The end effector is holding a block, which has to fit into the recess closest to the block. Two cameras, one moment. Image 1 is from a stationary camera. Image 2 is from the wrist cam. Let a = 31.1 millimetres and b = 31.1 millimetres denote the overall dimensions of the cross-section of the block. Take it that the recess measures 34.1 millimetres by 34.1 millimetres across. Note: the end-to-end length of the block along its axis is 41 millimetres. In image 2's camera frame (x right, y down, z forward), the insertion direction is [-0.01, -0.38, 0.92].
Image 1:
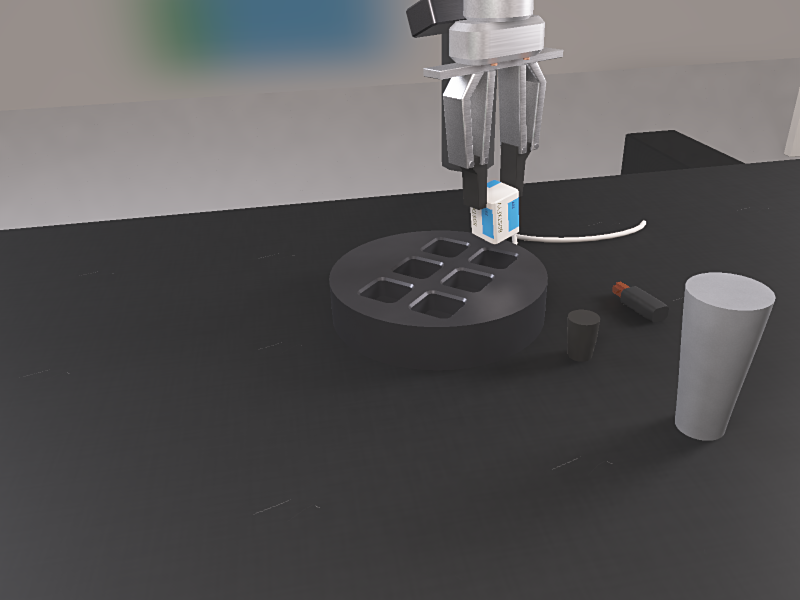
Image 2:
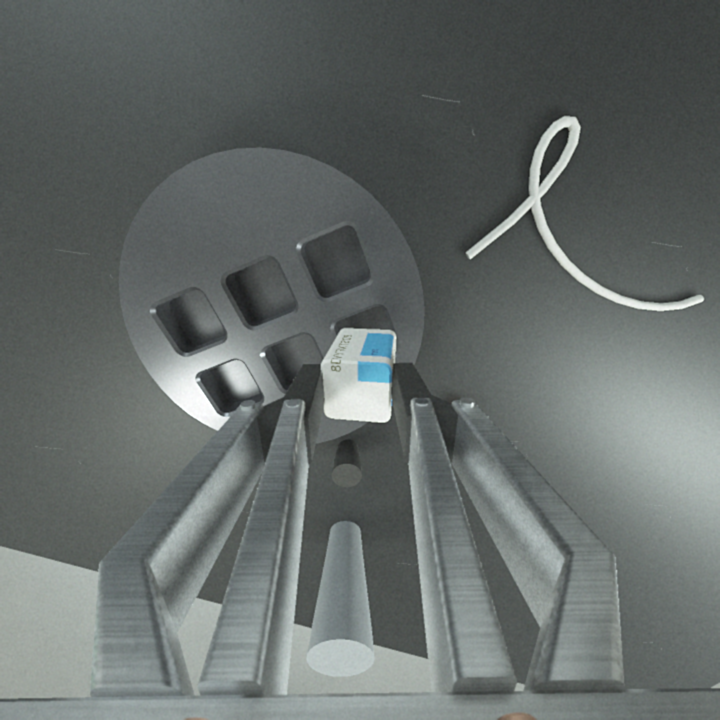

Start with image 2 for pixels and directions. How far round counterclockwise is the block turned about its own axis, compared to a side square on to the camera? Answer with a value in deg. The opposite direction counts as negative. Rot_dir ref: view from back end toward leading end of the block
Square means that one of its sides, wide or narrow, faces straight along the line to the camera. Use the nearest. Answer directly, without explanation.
15.3
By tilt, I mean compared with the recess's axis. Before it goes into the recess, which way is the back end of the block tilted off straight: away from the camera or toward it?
The back end is tilted 2.9° away from the camera.
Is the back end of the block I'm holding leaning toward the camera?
No.
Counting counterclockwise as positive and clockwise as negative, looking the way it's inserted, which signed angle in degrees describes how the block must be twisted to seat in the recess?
20.5°
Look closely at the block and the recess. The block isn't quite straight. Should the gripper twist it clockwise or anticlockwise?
anticlockwise
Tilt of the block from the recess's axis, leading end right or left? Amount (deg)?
right, 9.4°
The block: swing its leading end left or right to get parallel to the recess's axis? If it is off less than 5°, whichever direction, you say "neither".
left
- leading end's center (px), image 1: [495, 232]
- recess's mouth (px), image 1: [493, 257]
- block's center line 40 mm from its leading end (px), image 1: [493, 191]
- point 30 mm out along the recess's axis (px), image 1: [494, 226]
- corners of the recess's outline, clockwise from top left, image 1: [467, 261], [485, 247], [519, 254], [502, 269]
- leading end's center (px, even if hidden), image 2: [367, 354]
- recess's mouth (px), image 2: [366, 338]
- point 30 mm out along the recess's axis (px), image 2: [367, 356]
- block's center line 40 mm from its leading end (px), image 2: [356, 392]
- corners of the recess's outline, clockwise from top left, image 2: [331, 324], [382, 304], [399, 352], [351, 370]
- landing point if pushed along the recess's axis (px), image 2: [366, 340]
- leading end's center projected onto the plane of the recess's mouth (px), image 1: [494, 258]
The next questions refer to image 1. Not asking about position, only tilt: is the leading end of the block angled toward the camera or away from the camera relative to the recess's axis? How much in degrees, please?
away, 9.0°
